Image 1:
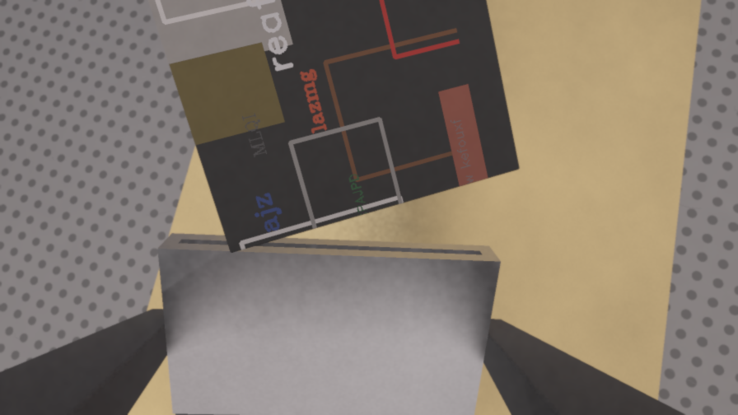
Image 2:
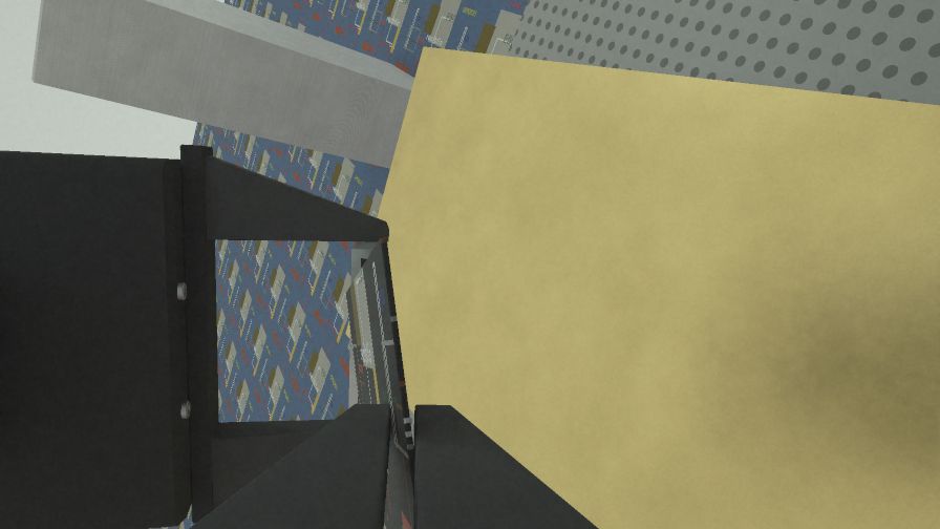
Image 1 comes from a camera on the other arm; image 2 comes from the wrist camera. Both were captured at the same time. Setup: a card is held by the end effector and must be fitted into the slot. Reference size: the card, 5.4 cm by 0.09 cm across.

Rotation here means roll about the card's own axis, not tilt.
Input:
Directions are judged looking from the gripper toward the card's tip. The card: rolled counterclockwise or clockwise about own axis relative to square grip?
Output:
Counterclockwise
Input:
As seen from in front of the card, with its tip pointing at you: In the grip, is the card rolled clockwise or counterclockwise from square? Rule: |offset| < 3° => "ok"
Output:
Clockwise
